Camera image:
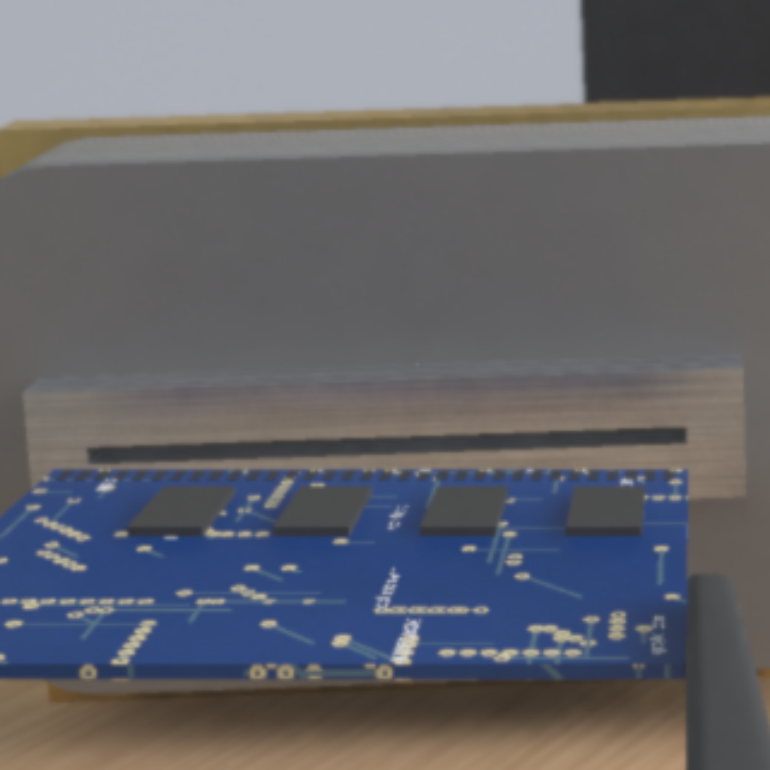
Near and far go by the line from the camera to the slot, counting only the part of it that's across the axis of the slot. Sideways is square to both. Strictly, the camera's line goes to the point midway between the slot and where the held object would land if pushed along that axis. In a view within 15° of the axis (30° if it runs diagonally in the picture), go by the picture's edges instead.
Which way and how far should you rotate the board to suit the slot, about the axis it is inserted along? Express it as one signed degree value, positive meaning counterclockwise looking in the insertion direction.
+2°
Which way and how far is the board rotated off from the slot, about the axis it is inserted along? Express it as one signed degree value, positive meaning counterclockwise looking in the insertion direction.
-2°
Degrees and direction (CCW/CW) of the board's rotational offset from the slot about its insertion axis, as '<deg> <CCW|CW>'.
2 CW
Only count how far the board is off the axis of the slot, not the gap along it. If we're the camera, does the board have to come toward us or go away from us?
away from us
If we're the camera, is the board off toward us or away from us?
toward us
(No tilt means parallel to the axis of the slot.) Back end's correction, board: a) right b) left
a
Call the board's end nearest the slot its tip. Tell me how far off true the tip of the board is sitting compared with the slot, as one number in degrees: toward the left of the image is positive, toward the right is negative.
-2°
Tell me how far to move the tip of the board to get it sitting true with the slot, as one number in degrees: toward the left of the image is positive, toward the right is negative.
2°
